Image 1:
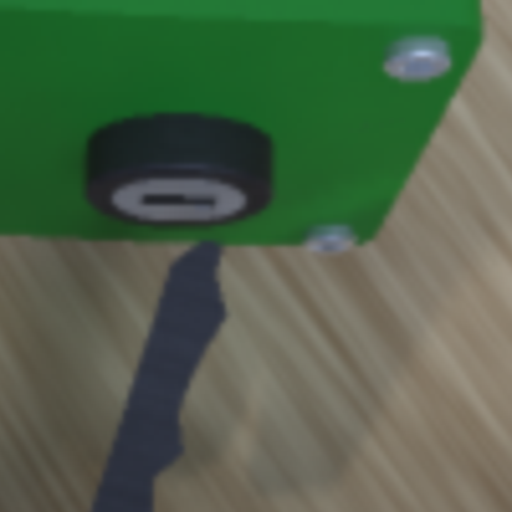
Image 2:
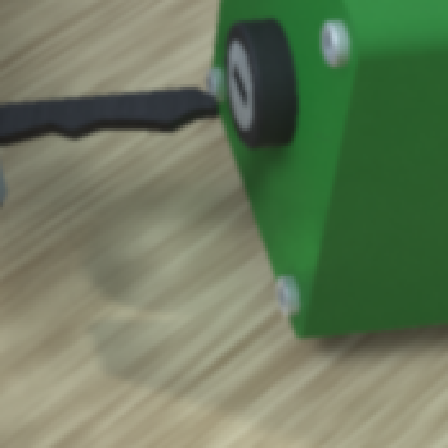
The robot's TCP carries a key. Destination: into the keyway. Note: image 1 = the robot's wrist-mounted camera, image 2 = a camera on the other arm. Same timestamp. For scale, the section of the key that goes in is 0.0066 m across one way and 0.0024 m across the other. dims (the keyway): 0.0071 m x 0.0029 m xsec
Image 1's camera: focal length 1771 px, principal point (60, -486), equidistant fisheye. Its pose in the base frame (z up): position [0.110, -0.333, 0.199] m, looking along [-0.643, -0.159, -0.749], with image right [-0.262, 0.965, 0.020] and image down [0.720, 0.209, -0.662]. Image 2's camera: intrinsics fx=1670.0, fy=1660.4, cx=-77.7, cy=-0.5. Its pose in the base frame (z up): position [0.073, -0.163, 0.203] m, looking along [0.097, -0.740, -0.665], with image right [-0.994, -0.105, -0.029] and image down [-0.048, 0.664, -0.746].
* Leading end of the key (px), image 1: (213, 242)
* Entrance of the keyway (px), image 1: (178, 200)
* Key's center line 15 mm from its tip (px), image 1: (166, 390)
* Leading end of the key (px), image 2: (217, 107)
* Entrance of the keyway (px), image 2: (240, 85)
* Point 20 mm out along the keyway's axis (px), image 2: (100, 99)
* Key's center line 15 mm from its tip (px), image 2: (111, 116)
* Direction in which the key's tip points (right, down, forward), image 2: [0.95, -0.10, -0.29]
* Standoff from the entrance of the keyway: 4.2 mm
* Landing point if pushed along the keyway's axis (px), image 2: (246, 104)
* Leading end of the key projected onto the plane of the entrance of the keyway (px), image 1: (214, 202)
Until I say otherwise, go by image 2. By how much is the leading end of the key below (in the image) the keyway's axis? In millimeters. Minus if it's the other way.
2.7
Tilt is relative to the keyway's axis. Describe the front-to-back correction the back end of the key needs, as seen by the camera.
Leaning toward the camera
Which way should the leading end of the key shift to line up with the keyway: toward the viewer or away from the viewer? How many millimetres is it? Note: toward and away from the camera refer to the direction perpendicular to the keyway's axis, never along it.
2.1 mm away
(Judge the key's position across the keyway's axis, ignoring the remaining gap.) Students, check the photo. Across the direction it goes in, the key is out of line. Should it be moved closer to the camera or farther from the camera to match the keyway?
Farther
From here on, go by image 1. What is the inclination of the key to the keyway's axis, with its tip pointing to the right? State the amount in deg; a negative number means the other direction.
16
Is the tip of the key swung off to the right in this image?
Yes.
